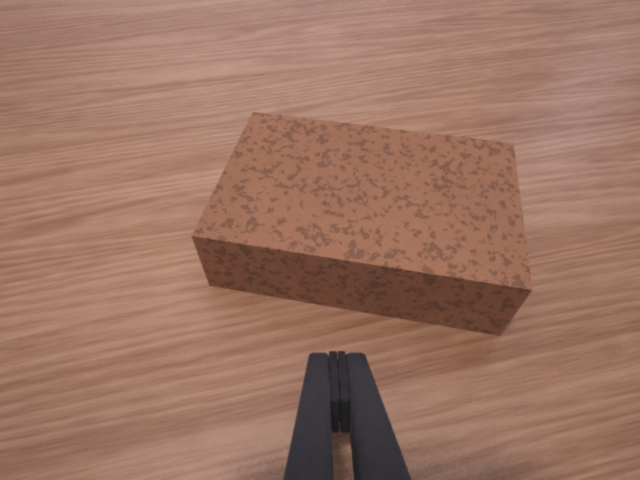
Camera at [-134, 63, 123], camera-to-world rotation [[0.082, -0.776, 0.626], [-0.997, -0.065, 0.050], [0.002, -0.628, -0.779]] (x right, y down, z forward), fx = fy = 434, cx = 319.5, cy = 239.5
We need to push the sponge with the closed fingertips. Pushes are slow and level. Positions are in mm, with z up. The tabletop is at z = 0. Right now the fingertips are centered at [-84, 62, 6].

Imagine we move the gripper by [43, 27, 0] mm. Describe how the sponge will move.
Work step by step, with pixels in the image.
The push goes from [336, 364] to [267, 239].
In the image, it goes mostly up.
The center of mass is at [364, 213]. Projected to the push's height, it's at [362, 225].
The push's line passes left of the center of mass.
Pushing up, left of the center of mass, turns it clockwise.
Answer: It slides, and turns clockwise by about 20° (seen from above).

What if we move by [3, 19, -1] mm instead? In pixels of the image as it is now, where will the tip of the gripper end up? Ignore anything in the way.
[271, 350]

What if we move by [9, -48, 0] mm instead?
[504, 348]

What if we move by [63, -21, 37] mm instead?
[421, 121]
